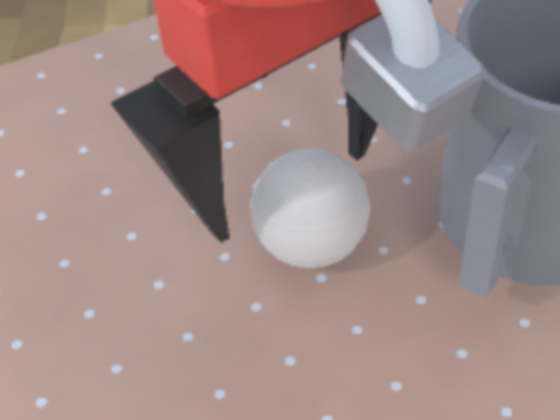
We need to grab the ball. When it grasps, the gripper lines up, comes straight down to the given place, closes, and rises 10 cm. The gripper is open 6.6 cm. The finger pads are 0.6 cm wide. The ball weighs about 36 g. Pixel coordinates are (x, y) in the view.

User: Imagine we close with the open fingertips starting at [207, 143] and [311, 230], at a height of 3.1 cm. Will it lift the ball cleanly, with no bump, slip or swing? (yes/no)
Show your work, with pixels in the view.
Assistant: Way in: a finger hits the ball at [316, 209].
Answer: no
